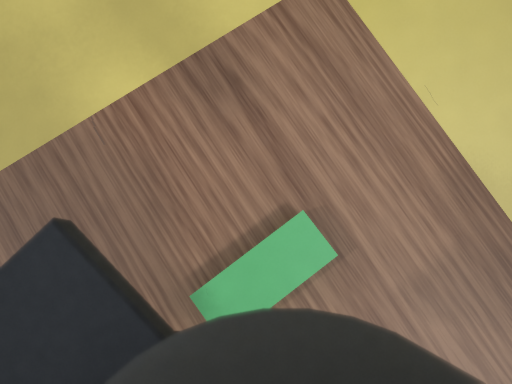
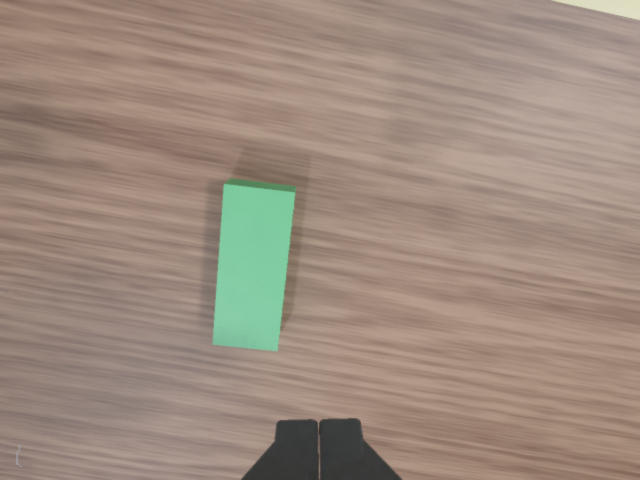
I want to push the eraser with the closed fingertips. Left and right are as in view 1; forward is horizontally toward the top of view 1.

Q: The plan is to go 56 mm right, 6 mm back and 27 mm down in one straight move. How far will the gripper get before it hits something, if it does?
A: All the way
